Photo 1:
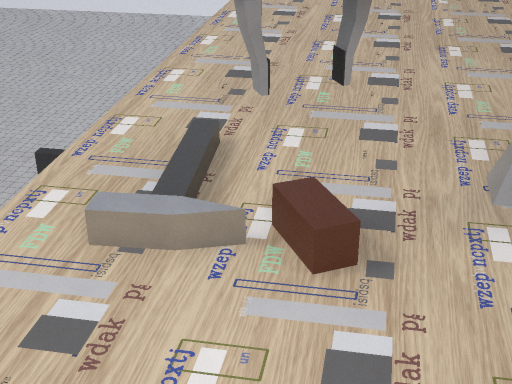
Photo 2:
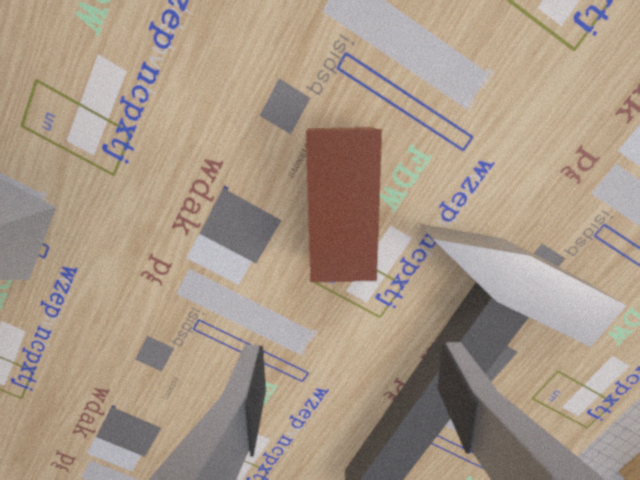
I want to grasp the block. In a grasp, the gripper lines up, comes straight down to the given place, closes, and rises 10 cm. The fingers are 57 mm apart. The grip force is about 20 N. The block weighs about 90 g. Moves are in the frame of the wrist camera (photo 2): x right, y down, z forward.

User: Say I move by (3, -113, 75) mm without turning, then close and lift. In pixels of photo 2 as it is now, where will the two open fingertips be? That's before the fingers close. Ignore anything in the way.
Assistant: (290, 105) and (398, 103)

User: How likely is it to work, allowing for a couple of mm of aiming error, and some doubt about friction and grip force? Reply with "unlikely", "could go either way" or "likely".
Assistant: unlikely

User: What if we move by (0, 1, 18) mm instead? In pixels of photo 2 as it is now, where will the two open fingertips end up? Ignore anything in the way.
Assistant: (272, 354) and (424, 353)

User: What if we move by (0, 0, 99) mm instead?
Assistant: (289, 310) and (385, 309)
